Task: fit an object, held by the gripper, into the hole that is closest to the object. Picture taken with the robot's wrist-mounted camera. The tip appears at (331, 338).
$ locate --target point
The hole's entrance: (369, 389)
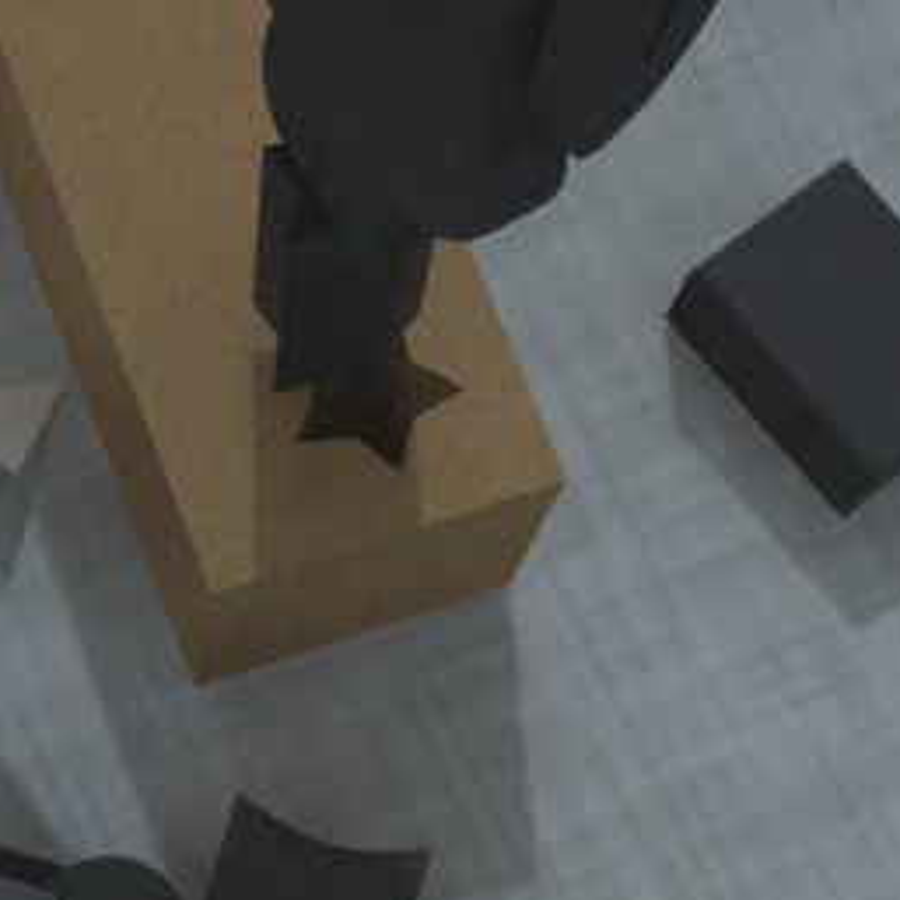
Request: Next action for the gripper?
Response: Tilt the object's tail end 4.8 degrees right, pivoting on its tip. Twist it 8.8 degrees clockwise, as seen from its tail end. Move the object 5.6 mm right and 2.8 mm closer to the camera. Then guide it straight in.

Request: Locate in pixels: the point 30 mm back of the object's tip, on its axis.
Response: (367, 81)

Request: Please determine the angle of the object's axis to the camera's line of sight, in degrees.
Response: 41.4 degrees

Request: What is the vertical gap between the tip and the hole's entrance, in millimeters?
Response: 2.6 mm

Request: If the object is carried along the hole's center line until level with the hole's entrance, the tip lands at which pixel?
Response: (327, 355)

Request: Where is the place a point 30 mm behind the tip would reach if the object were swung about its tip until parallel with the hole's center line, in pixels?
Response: (392, 90)

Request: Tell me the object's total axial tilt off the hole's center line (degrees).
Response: 4.8 degrees
